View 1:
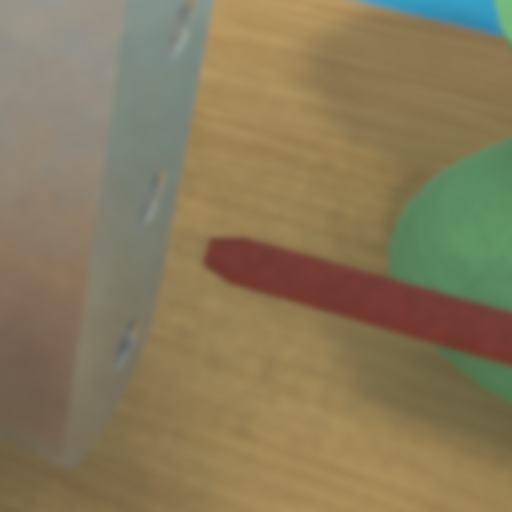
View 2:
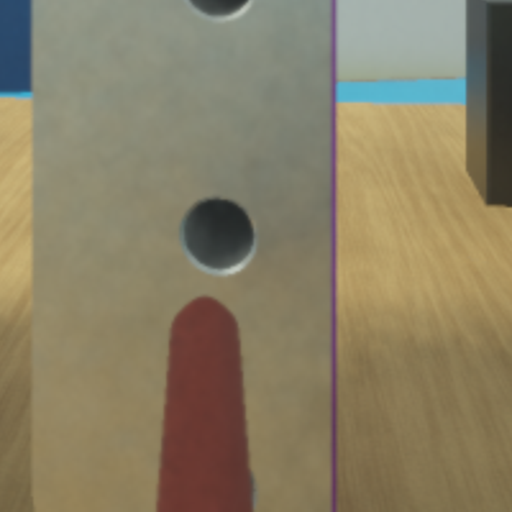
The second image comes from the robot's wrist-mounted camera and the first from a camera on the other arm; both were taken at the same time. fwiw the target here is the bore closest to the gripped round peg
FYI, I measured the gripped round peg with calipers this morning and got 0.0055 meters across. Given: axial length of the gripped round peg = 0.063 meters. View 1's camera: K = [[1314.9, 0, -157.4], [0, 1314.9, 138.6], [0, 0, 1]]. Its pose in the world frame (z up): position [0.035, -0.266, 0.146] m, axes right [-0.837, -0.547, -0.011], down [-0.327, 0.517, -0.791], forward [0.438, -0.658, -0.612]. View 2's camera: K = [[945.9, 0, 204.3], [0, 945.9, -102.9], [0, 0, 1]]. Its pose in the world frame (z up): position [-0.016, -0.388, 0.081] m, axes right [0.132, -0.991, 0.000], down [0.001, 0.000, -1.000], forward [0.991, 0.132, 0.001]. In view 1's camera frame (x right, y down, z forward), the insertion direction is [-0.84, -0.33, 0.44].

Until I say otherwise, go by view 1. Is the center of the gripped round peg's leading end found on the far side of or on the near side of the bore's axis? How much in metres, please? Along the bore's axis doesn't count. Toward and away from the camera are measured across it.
0.0025 m to the far side
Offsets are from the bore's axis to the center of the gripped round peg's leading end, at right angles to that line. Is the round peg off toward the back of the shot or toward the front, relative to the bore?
Toward the back
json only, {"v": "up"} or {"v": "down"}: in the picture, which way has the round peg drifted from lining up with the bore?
{"v": "down"}
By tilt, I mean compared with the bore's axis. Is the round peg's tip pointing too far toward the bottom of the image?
Yes
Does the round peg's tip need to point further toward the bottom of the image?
No
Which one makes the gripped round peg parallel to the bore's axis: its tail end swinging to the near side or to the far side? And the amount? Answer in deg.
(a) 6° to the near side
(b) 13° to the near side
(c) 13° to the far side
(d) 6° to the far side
a
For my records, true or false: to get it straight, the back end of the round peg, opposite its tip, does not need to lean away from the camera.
True
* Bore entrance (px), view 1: [151, 199]
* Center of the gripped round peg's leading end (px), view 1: [206, 251]
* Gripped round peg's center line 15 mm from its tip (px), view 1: [347, 292]
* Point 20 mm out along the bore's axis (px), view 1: [331, 266]
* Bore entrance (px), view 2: [218, 235]
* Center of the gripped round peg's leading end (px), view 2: [204, 316]
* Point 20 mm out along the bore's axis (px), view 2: [184, 338]
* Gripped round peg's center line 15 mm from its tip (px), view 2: [204, 415]
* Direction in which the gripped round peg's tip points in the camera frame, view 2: [0.00, 0.00, 1.00]
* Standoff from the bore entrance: 0.0071 m
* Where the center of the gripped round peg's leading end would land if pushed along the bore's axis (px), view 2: [215, 281]
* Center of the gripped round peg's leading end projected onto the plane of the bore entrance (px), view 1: [145, 228]
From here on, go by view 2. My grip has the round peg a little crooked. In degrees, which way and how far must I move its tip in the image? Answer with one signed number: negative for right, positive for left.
-7°
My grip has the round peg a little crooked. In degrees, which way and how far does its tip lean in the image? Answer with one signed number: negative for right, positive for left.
7°
